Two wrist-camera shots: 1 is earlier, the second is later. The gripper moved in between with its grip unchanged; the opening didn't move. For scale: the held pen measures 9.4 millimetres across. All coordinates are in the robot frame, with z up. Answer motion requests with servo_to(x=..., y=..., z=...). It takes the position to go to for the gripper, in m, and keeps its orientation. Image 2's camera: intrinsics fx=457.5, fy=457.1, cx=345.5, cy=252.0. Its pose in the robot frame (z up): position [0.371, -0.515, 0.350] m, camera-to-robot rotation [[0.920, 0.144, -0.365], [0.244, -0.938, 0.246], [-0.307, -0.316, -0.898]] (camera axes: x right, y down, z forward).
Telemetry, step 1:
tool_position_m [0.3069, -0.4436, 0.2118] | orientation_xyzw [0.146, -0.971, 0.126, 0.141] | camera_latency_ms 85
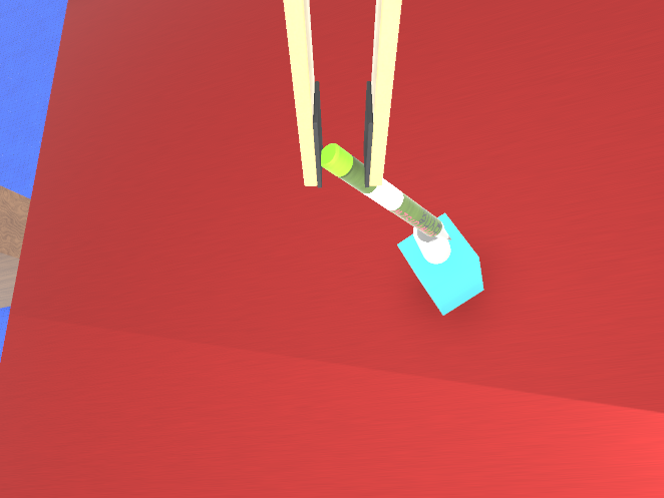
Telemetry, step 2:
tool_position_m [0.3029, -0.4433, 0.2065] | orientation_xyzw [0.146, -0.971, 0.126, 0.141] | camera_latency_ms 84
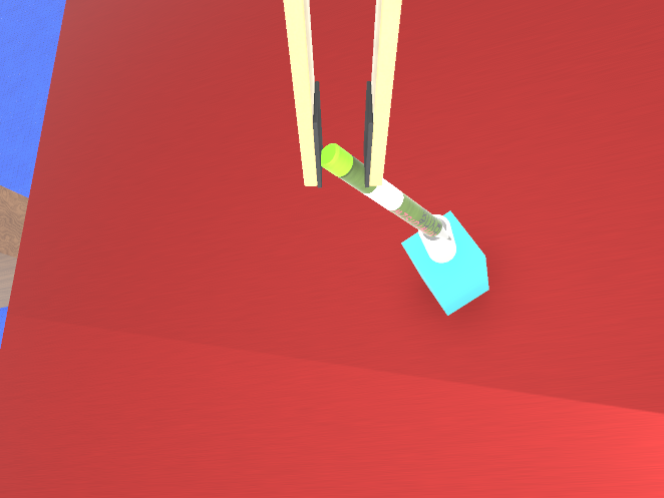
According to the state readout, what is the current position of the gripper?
[0.3029, -0.4433, 0.2065]

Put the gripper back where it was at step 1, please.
servo_to(x=0.3069, y=-0.4436, z=0.2118)

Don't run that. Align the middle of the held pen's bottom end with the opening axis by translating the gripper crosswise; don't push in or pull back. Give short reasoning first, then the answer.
Now at [0.3029, -0.4433, 0.2065]
Move by [-0.0113, 0.0083, 0.0000]
x: 0.3029 - 0.0113 = 0.2916
y: -0.4433 + 0.0083 = -0.4350
z: 0.2065 + 0.0000 = 0.2065
Final answer: servo_to(x=0.2916, y=-0.4350, z=0.2065)

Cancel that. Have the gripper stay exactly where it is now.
servo_to(x=0.3029, y=-0.4433, z=0.2065)
